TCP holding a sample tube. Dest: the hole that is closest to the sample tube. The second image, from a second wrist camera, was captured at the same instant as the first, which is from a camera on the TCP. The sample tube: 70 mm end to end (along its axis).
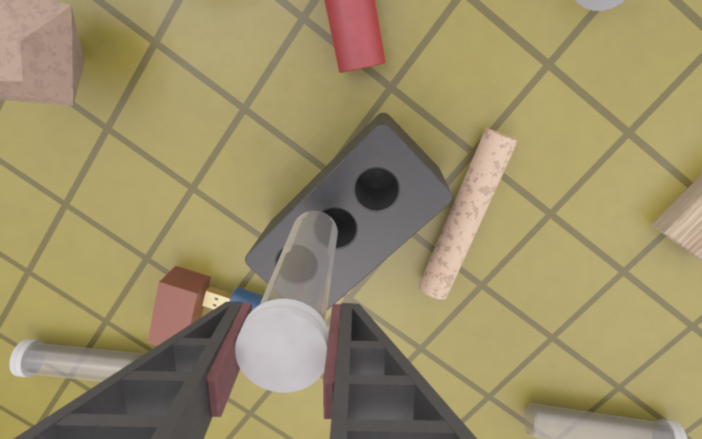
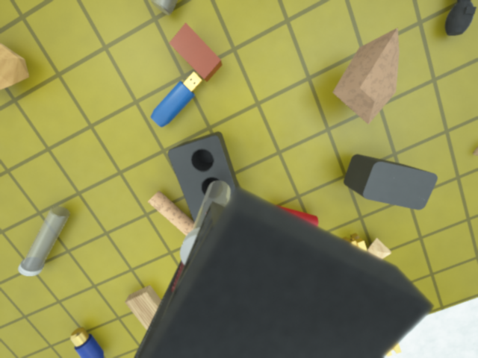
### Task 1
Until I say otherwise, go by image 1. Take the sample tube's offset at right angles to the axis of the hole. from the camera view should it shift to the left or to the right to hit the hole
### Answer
to the right
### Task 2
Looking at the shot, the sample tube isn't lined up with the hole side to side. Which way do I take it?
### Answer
Right
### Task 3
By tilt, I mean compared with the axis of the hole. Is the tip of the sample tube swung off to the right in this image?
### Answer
No.
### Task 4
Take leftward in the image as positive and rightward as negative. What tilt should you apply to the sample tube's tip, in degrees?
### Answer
-3°
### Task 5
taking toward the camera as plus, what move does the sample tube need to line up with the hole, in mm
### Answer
-2.3 mm
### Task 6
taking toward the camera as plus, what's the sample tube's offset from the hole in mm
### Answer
+2.3 mm
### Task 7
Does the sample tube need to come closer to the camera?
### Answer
No.
